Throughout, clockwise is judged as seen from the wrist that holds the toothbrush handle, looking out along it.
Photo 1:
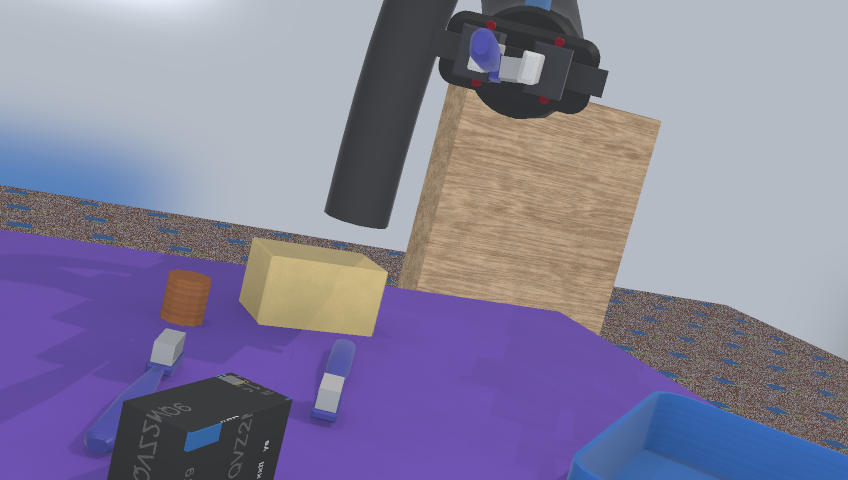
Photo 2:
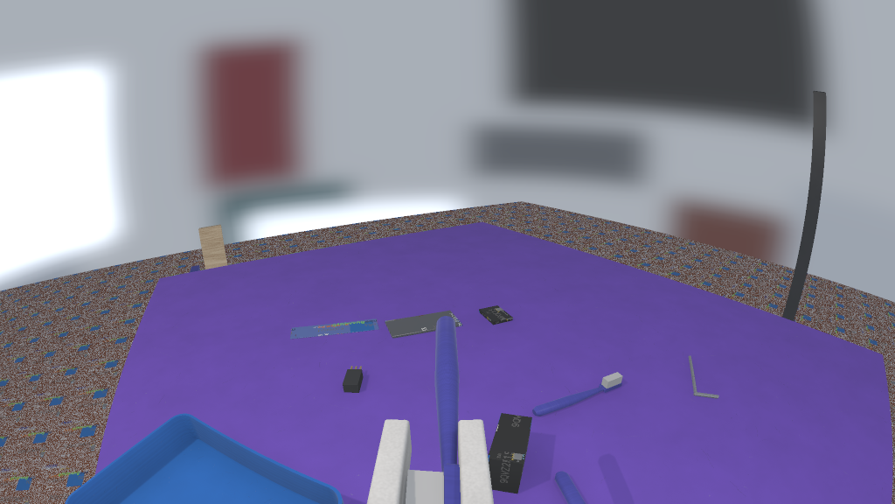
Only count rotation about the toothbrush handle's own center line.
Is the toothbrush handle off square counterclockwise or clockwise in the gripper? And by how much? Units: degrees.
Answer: clockwise, 6.8°
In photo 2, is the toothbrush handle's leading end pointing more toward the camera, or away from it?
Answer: away
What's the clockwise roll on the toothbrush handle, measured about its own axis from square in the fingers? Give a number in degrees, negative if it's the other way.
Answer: 6.8
